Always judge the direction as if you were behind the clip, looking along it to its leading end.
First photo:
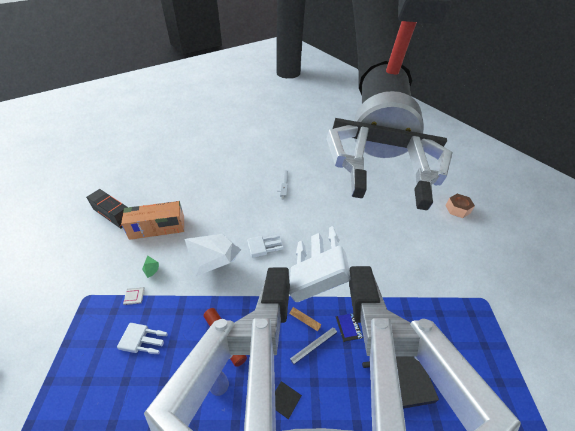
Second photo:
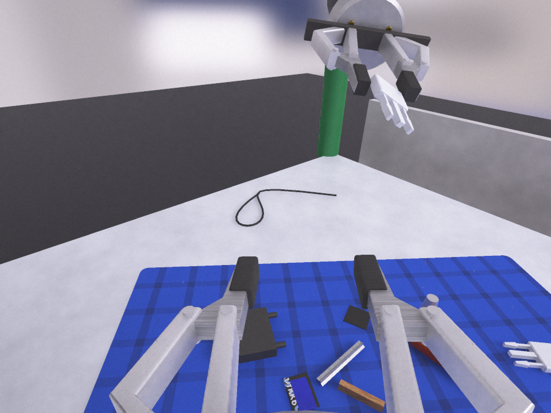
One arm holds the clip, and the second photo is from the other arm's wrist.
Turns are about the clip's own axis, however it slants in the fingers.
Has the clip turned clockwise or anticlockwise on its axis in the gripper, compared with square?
Anticlockwise

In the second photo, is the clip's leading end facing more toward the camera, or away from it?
Toward
